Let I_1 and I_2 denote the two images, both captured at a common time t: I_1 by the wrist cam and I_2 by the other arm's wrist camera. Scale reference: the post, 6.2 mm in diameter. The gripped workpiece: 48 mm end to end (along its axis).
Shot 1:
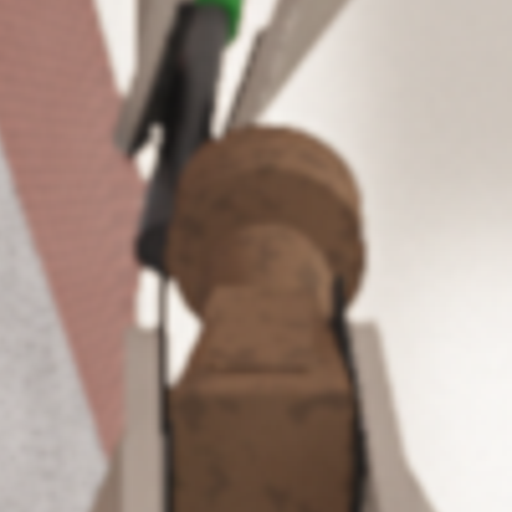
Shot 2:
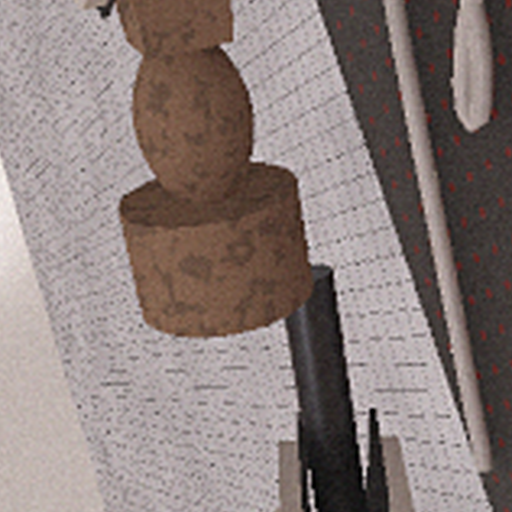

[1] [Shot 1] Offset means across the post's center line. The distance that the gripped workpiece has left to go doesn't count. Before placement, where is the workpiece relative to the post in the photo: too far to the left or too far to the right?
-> It's too far to the right.
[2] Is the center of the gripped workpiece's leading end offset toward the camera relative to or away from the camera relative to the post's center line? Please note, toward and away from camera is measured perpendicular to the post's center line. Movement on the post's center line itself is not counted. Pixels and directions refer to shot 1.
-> toward
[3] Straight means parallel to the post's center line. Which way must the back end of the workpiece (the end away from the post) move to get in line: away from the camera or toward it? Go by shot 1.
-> Away from the camera
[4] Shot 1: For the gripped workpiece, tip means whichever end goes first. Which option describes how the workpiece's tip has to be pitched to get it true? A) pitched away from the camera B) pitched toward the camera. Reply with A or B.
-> B
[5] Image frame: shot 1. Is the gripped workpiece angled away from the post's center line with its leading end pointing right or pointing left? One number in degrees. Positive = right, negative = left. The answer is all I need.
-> -1
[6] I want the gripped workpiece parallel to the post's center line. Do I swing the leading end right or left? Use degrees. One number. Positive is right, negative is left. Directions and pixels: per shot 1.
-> 1
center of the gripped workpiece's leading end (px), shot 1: [269, 209]
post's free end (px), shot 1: [164, 250]
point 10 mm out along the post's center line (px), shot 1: [153, 306]
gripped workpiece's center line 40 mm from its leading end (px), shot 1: [262, 422]
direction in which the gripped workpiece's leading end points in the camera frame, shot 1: [0.02, -0.36, 0.93]
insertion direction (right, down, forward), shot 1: [0.05, -0.46, 0.89]
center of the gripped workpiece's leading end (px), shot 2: [228, 298]
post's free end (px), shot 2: [304, 273]
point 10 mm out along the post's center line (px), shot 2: [291, 184]
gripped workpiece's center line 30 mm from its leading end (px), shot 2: [171, 2]
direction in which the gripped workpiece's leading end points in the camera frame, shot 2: [0.12, 0.89, 0.44]
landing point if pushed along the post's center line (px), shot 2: [230, 308]
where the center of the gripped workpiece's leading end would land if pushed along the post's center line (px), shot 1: [269, 203]
